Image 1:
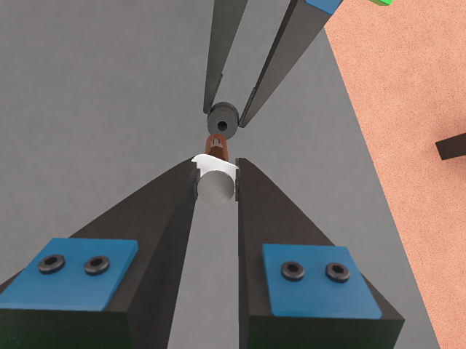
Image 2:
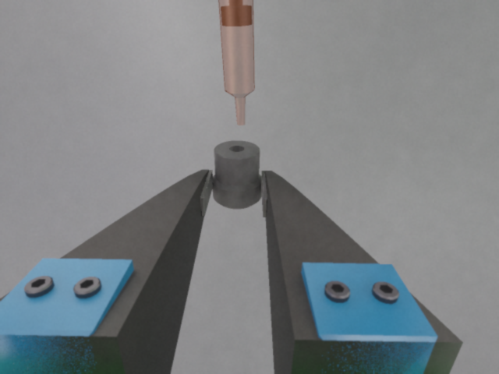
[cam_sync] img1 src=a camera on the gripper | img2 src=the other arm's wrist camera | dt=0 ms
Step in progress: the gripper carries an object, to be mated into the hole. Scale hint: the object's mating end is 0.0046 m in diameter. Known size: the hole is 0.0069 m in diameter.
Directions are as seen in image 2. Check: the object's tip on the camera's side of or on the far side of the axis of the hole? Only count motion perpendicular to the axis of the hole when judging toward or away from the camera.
far side
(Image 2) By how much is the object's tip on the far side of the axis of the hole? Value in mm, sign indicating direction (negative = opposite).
5
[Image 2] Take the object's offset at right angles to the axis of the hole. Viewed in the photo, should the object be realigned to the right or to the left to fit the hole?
Left
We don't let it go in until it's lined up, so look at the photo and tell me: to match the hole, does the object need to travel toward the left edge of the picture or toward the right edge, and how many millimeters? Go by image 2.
Toward the left edge, 2 mm
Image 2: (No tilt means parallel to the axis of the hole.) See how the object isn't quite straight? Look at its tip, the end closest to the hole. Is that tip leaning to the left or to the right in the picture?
Right
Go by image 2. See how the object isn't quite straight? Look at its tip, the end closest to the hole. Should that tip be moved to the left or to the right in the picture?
Left
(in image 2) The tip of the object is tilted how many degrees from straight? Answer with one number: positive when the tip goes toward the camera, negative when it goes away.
-3°
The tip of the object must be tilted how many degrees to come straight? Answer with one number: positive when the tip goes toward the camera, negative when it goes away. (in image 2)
+3°
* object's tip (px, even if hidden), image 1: [216, 136]
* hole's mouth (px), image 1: [222, 126]
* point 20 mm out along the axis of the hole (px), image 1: [220, 135]
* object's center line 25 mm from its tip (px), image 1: [216, 148]
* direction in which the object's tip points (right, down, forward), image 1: [-0.05, -0.39, 0.92]
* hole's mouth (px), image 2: [237, 148]
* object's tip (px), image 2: [241, 123]
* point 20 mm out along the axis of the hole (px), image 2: [236, 103]
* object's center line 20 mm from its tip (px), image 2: [239, 77]
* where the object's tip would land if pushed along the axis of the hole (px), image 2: [241, 144]
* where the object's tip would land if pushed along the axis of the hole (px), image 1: [217, 132]
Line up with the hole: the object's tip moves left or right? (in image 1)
right
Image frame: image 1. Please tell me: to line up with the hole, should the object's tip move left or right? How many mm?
3 mm right
